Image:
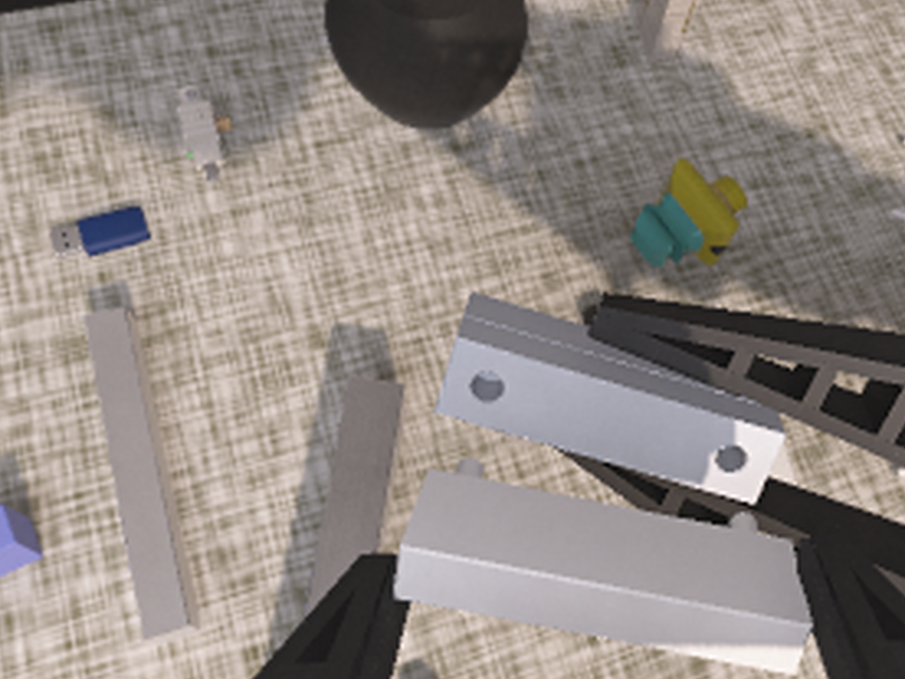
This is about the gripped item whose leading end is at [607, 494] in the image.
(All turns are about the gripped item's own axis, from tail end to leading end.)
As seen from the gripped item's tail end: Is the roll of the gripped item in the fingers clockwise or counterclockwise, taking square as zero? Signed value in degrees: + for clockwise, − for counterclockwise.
13.6
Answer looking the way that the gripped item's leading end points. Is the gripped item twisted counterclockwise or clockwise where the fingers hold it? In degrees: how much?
Clockwise, 13.6 degrees
